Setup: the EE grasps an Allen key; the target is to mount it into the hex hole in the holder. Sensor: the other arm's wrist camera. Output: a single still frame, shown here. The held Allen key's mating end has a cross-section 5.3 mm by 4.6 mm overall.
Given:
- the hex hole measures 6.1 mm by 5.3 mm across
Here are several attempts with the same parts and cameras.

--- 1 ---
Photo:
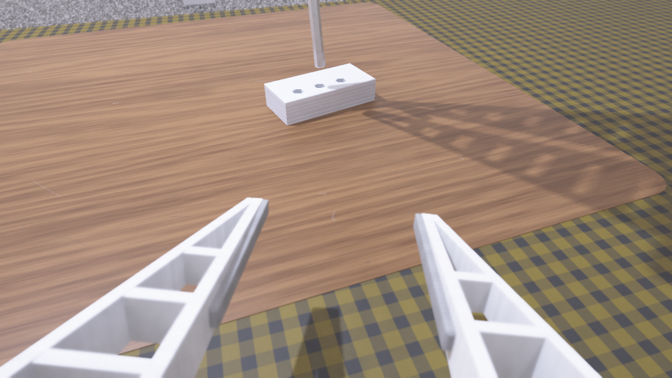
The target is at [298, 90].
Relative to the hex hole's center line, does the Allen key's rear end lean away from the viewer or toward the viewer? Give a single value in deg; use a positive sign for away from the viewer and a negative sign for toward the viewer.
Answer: 7
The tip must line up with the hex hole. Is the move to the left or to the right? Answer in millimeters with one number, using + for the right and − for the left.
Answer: -12.0
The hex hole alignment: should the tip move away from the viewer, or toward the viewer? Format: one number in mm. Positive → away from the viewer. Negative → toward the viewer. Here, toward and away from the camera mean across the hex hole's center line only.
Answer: -3.5
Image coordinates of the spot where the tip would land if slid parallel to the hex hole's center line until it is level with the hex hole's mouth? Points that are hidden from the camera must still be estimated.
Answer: [320, 87]
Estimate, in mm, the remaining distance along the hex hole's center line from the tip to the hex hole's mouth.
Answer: 11.2 mm

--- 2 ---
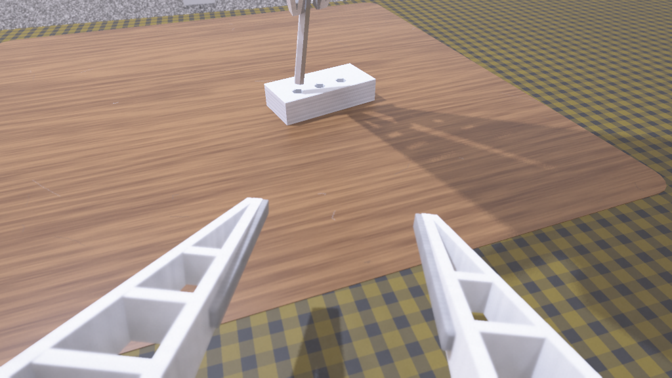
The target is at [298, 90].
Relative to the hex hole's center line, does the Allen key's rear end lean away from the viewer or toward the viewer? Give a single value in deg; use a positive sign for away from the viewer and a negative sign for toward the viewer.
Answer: 9
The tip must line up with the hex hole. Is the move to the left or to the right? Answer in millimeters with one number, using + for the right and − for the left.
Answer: -0.7
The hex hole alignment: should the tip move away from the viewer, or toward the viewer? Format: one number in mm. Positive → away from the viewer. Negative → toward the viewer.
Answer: 1.5
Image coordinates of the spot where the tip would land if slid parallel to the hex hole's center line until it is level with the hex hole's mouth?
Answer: [299, 92]
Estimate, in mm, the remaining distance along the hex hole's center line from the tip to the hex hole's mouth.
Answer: 4.6 mm

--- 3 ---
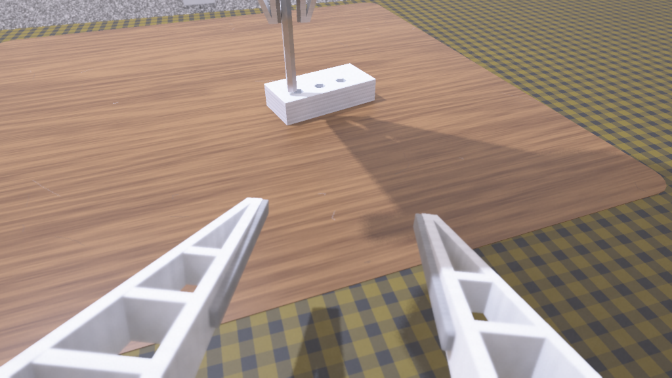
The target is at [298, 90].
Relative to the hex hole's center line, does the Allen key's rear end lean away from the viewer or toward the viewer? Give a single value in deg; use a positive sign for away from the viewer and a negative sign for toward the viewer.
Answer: -1
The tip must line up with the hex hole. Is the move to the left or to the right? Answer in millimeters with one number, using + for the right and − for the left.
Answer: 3.0
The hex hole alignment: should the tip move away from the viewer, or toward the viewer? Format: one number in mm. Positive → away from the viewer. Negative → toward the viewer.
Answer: 3.3
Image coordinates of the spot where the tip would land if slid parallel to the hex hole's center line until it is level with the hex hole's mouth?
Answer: [292, 94]
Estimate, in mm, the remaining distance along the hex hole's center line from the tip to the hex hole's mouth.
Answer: 1.8 mm

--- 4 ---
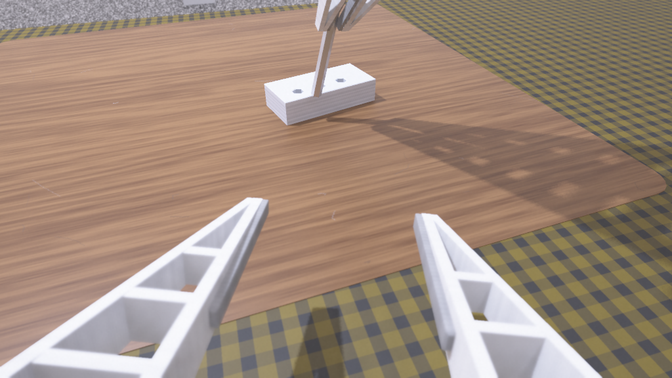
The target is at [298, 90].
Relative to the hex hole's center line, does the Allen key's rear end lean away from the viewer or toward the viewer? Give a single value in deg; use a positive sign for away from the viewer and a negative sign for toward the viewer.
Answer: -4
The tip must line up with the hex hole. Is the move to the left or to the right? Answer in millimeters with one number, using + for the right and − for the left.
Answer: -9.0
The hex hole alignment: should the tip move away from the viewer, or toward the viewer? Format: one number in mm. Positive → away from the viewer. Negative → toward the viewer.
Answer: 7.2
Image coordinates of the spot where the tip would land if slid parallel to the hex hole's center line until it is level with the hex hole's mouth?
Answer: [316, 96]
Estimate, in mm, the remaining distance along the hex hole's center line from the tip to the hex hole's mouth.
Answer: 0.7 mm

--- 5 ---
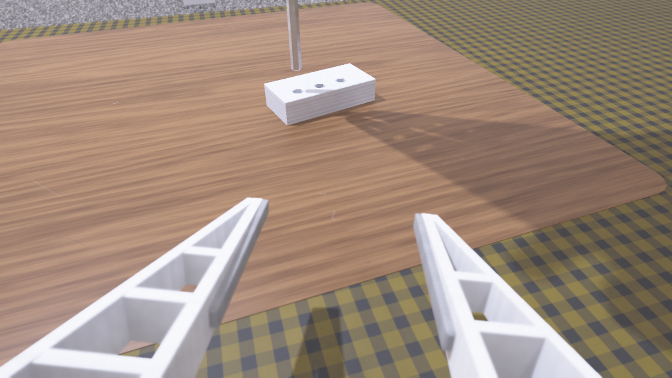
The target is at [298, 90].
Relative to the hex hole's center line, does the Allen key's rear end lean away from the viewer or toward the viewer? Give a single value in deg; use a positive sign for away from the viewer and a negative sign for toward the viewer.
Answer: 0
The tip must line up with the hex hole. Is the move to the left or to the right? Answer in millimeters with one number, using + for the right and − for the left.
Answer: 0.0
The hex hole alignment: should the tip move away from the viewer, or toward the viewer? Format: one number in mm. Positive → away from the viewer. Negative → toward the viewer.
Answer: 0.0
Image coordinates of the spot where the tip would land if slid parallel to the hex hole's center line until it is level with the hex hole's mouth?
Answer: [298, 90]
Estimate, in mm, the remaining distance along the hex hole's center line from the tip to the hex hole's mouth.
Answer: 11.8 mm

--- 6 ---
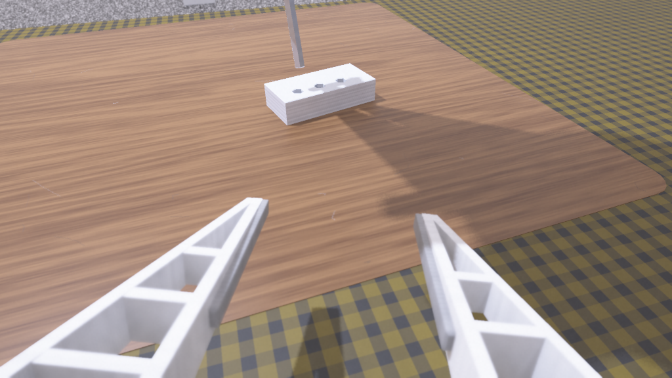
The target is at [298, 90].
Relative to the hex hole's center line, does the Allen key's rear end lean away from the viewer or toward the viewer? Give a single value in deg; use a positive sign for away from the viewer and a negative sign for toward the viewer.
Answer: 13
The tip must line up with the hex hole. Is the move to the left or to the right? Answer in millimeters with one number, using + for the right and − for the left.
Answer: -1.8
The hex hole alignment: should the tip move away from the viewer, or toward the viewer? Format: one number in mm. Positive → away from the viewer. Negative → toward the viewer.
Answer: -1.6
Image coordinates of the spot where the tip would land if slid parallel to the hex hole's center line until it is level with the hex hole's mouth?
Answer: [301, 89]
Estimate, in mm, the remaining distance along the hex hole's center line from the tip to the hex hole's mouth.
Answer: 12.0 mm

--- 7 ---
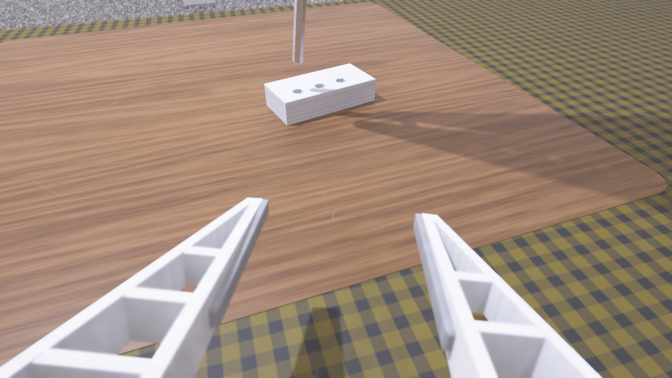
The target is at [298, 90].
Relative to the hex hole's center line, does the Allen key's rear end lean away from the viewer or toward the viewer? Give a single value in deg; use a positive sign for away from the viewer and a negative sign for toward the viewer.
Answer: -5
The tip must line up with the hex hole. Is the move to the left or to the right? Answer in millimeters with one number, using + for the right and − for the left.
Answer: -0.8
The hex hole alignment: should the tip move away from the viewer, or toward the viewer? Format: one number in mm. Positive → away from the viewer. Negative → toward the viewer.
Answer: -1.3
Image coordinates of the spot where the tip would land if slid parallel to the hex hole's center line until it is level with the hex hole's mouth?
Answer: [299, 89]
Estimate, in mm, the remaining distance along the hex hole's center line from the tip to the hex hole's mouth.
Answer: 14.9 mm
